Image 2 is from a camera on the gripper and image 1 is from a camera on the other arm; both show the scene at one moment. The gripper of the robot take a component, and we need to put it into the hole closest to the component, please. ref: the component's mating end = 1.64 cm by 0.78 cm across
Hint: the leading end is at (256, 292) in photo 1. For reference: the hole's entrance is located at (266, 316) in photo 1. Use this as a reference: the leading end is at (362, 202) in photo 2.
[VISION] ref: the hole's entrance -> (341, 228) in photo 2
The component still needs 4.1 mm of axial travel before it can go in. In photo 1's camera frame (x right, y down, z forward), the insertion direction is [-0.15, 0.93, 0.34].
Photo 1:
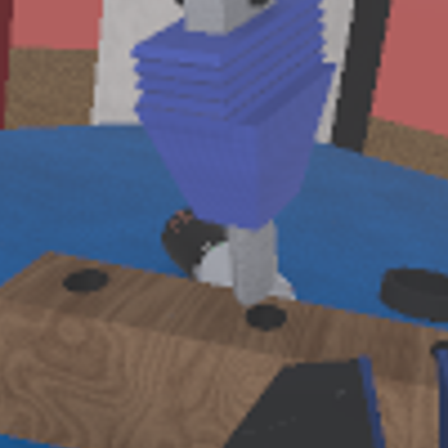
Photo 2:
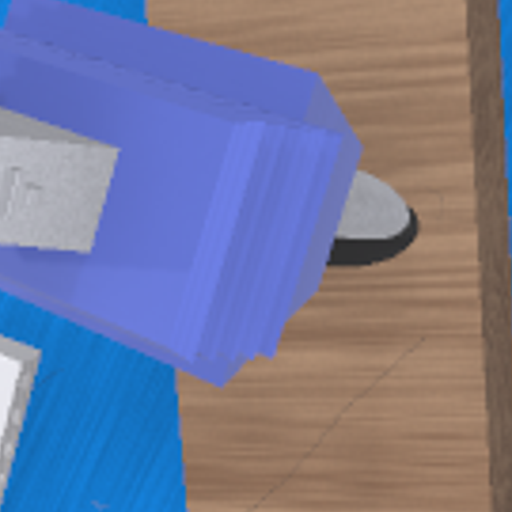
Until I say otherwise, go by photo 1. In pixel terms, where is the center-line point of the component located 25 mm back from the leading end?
(248, 198)
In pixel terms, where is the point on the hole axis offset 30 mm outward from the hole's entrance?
(286, 192)
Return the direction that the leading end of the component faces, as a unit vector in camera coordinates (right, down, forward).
[0.07, 0.83, 0.55]
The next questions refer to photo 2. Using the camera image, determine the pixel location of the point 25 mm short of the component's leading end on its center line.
(255, 191)
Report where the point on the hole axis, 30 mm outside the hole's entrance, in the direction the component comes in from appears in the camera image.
(283, 268)
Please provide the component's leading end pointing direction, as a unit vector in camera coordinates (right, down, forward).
[0.66, 0.00, 0.75]
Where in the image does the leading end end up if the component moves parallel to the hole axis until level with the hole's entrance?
(369, 198)
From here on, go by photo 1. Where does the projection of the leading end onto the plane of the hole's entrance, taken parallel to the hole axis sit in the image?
(254, 309)
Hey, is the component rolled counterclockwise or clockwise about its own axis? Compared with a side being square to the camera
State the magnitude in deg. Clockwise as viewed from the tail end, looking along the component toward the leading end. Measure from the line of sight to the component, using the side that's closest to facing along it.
Can't tell exactly from this view: somewhere between 55.0° clockwise and 24.0° clockwise. I'd look again from closer, or from another side.
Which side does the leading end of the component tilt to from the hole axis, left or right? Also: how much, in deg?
12.1° right
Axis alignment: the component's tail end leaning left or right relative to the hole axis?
Left
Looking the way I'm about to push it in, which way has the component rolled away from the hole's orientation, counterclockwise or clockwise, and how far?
Clockwise, 19.3°.
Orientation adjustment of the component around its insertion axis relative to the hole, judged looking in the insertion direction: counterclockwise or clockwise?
counterclockwise
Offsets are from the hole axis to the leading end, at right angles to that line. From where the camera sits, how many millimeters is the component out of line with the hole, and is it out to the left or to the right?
3.1 mm, to the left
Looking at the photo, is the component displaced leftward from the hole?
Yes
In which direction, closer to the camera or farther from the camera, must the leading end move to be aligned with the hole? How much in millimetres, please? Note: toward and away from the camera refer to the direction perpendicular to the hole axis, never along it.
3.9 mm closer
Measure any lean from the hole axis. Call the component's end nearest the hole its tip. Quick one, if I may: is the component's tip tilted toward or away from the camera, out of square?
Away
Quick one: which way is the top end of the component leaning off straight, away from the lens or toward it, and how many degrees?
Toward the lens, 14.3°
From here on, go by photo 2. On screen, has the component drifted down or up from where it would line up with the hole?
Up
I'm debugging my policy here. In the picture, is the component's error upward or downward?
Upward
